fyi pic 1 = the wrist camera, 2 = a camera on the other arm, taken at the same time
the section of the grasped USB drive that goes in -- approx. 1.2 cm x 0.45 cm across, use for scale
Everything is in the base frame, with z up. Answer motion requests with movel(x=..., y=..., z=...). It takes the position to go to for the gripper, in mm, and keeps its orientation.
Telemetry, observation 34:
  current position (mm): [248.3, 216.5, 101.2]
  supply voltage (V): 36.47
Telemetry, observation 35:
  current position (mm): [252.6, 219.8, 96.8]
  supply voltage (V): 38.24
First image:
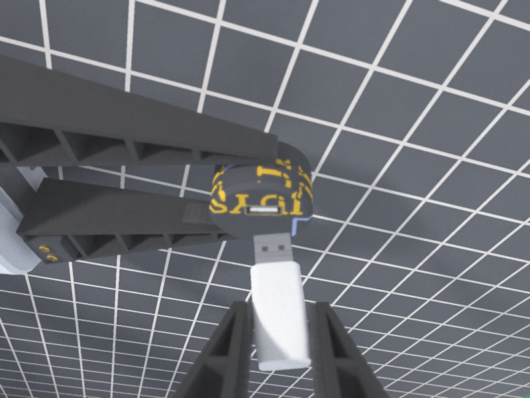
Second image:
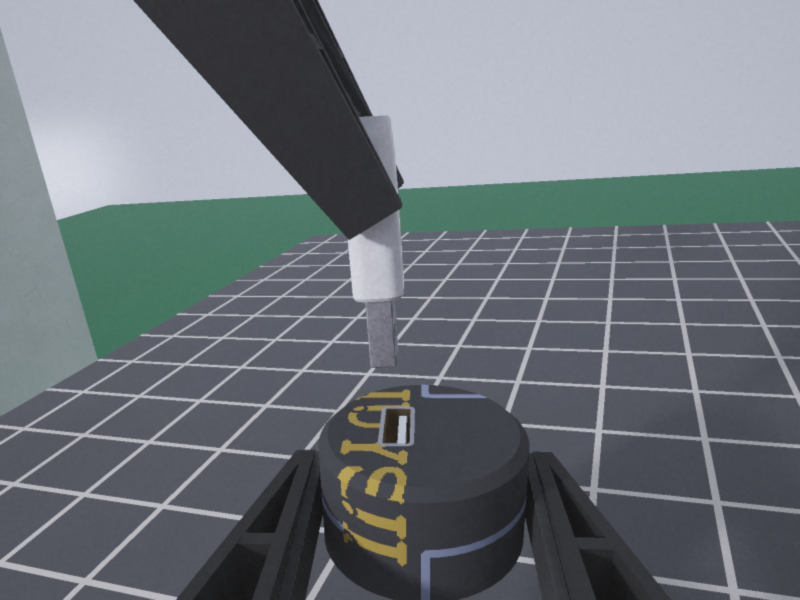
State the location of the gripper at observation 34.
[248.3, 216.5, 101.2]
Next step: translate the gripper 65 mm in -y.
movel(x=252.6, y=154.8, z=96.8)
